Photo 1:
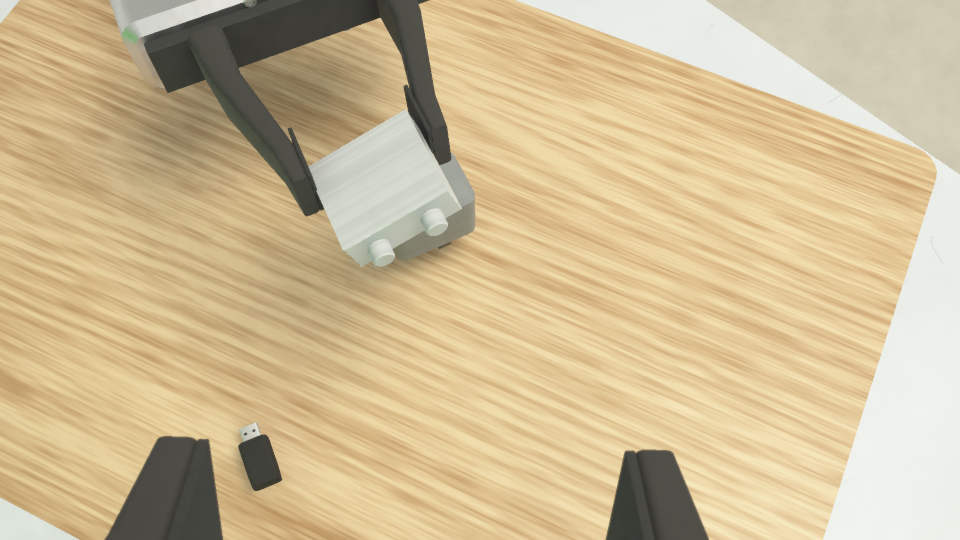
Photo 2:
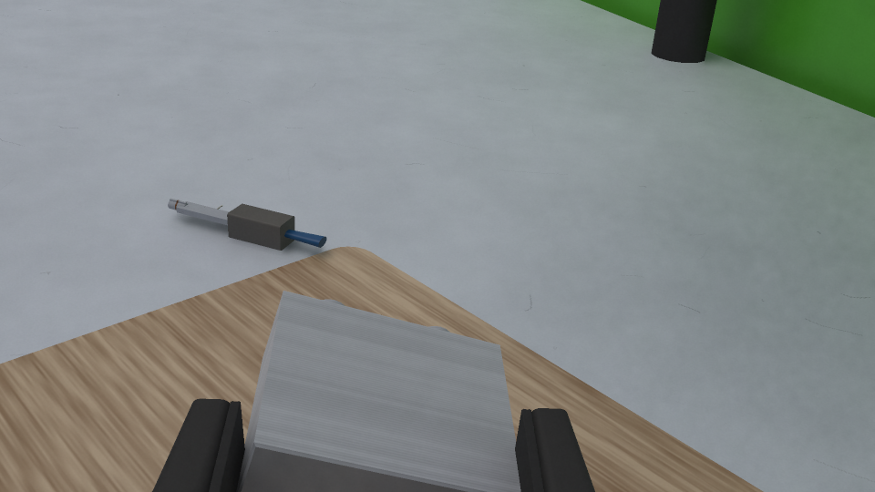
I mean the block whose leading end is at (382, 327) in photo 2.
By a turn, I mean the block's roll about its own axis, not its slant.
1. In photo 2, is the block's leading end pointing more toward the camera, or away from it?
away

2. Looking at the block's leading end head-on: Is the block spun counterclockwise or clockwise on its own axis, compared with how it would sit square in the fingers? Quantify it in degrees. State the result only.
16° counterclockwise

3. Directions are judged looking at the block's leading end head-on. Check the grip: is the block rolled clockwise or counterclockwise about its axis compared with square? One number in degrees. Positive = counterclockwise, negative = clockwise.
16

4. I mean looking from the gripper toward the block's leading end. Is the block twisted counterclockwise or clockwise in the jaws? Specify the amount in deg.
16° clockwise
